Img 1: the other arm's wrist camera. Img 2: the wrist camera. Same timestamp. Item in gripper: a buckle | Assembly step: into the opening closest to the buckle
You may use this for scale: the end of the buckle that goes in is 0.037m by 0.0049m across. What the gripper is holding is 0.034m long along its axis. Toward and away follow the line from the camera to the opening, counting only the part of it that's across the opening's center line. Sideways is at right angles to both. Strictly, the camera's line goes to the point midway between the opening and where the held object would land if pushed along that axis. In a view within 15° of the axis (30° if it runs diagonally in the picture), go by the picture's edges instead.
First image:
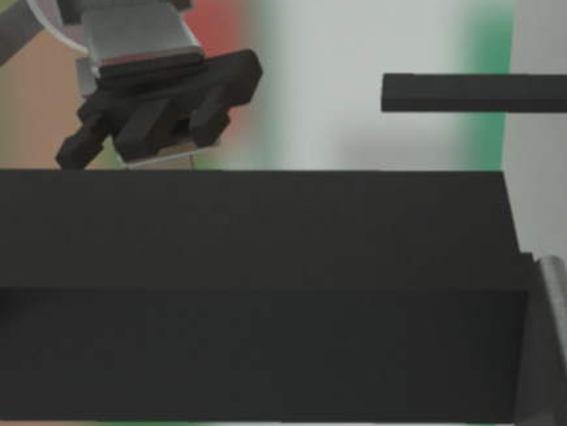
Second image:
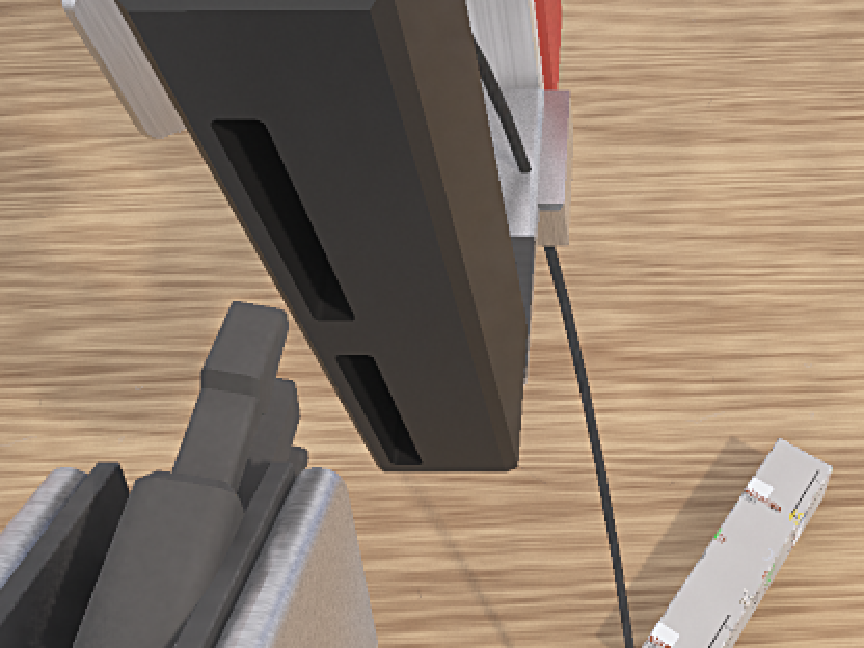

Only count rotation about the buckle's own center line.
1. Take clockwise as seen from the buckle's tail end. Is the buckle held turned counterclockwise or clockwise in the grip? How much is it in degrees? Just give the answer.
clockwise, 13°
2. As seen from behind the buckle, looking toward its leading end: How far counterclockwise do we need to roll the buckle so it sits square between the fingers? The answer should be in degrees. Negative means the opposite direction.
+13
